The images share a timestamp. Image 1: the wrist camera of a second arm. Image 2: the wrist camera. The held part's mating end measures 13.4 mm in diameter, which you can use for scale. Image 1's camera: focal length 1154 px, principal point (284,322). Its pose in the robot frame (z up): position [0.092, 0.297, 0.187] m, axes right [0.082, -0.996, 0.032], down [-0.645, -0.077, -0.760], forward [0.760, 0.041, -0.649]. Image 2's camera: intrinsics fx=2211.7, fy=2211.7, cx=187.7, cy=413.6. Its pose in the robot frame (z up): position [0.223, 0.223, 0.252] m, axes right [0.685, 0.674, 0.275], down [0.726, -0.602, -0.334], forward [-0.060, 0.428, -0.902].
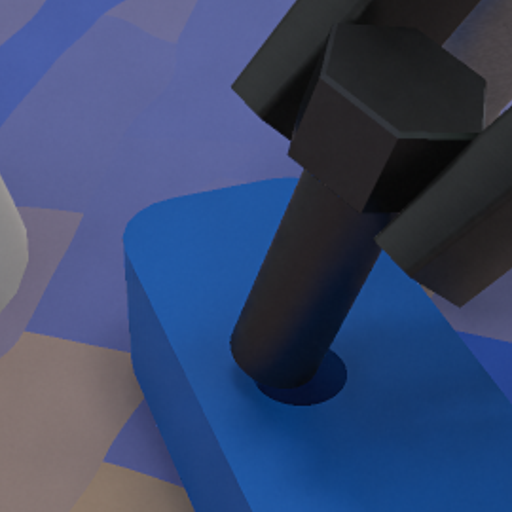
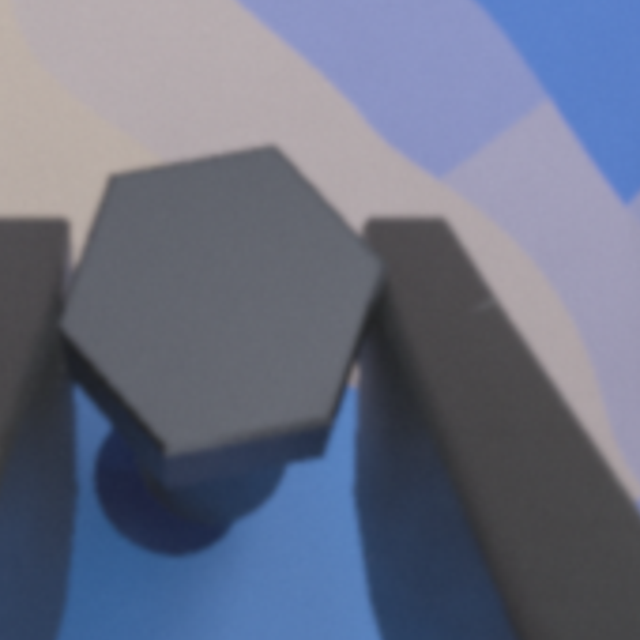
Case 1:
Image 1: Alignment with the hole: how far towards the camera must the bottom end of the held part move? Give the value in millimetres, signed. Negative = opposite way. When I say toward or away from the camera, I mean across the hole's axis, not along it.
+0.9
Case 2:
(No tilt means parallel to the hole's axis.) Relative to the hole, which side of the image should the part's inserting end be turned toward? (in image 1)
Right
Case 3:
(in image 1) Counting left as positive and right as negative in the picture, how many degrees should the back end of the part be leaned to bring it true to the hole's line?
16°
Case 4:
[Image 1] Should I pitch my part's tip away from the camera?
No.
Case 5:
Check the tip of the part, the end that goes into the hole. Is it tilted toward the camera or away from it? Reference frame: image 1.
Away from it
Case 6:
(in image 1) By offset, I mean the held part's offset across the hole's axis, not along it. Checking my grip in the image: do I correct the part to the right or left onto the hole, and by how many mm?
Right, 4.0 mm
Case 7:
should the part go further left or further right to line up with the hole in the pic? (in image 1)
further right
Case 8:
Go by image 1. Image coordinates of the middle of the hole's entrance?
(299,372)
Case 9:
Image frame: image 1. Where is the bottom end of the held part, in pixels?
(272,355)
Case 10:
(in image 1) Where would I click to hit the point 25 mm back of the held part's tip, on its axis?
(331,235)
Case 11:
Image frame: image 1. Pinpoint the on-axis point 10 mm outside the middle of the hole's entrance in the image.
(302,319)
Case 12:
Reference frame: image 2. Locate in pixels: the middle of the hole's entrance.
(169,481)
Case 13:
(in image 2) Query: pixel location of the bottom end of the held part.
(212,451)
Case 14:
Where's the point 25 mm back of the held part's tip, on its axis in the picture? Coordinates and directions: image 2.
(216,386)
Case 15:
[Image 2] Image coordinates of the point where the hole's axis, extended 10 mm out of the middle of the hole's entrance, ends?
(200,444)
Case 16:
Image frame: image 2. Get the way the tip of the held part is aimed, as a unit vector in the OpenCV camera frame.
[0.00, 0.22, 0.98]
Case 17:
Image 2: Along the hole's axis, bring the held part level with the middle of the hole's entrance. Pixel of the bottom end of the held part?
(205,459)
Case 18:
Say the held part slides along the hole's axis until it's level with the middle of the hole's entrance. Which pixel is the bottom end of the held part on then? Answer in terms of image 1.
(272,366)
